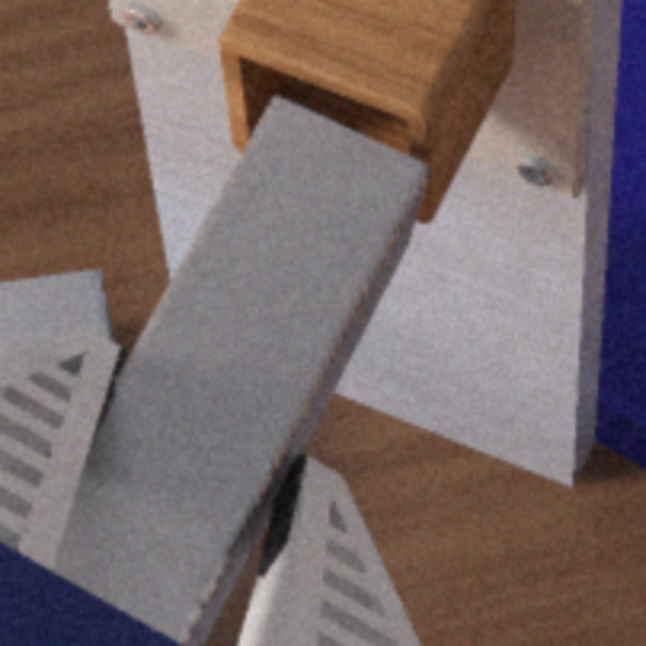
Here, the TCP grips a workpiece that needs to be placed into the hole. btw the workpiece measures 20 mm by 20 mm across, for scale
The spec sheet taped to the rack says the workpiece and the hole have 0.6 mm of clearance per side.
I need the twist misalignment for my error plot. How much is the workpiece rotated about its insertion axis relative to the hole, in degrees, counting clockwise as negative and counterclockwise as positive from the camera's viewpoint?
-8°

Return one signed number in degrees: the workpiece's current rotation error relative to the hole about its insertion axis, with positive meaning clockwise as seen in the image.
8

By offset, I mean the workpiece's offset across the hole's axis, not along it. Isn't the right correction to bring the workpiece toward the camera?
No

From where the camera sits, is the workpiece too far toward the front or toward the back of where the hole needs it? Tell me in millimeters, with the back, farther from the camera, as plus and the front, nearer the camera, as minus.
-2.0 mm

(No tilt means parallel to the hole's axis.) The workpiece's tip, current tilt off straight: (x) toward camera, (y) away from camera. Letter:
y

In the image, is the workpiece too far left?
No

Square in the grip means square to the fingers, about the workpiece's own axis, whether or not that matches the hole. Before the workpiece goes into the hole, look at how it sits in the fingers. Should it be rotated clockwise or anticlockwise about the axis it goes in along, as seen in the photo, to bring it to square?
It should be rotated clockwise.

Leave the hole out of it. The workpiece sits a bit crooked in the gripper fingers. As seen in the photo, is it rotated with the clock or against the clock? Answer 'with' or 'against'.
against

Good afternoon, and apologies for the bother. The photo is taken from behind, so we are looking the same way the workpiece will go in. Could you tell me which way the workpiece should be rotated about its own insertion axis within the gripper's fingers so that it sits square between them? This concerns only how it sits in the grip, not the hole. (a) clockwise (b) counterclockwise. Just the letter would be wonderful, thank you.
a
